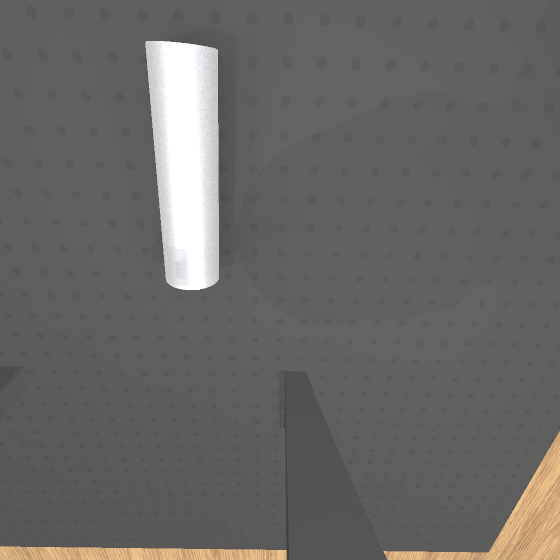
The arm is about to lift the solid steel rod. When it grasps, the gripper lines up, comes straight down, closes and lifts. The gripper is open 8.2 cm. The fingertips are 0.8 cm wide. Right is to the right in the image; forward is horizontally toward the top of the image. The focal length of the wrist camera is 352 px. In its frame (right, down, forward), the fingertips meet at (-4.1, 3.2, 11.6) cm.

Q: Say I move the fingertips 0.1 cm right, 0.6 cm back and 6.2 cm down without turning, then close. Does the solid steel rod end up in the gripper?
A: No.

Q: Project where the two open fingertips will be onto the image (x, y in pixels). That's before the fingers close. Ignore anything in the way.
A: (114, 293) and (281, 296)

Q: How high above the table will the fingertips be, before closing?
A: 1.5 cm
